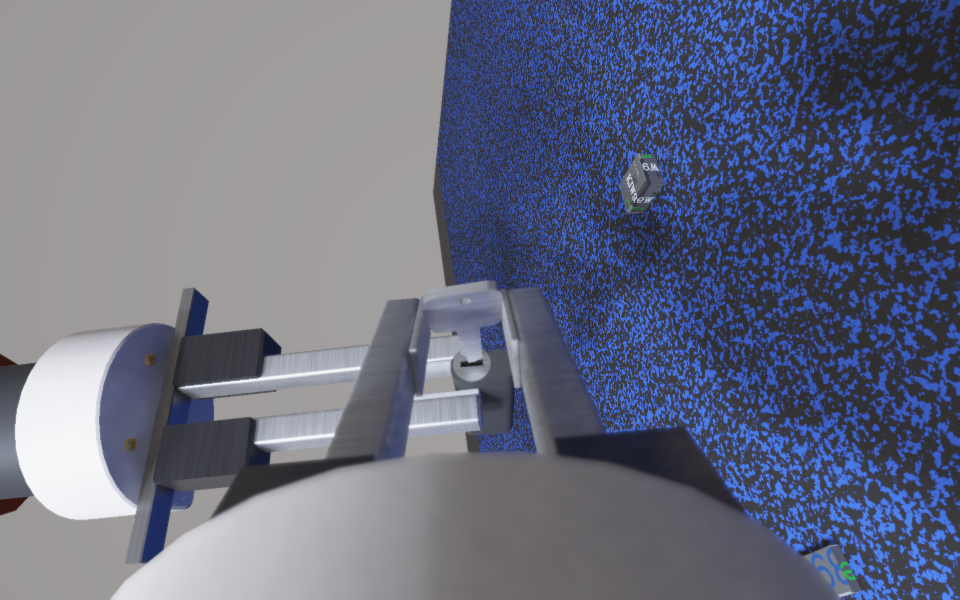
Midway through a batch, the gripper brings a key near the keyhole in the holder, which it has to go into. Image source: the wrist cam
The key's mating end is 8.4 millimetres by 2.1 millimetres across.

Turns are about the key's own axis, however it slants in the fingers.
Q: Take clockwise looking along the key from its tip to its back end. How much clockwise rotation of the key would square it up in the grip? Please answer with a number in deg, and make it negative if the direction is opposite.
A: -4.2
